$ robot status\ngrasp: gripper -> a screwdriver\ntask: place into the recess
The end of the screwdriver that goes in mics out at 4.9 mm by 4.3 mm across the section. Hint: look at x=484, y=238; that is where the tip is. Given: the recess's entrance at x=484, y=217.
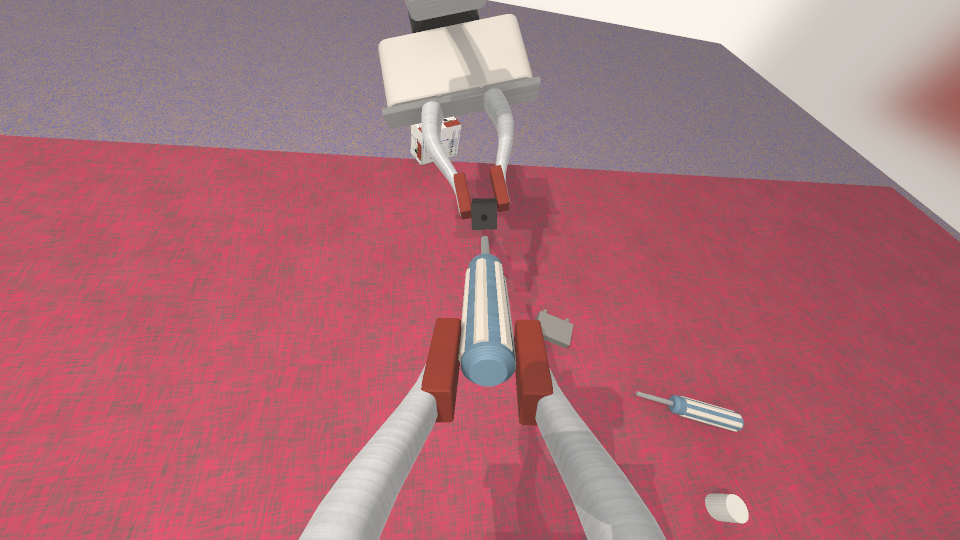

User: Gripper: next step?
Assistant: Swing the screwdriver's tail end 2.2° to the left and 3.1° toward the viewer, pivoting on its tip. Roll it 23.0° anticlockwise, as seen from its tail end. Move the screwdriver 0.0015 m to the left and 0.0064 m toward the viewer. Then guide it straight in.
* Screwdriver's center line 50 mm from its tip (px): x=485, y=277
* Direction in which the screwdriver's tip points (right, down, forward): [0.00, -0.48, 0.88]
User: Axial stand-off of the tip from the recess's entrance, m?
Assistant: Unclear at this size: probably 0.0180 to 0.0410 m. A closer look would help.
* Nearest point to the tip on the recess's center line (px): x=483, y=228
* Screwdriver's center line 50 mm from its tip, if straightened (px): x=482, y=272
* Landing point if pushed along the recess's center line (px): x=485, y=226
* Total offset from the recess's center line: 0.0066 m
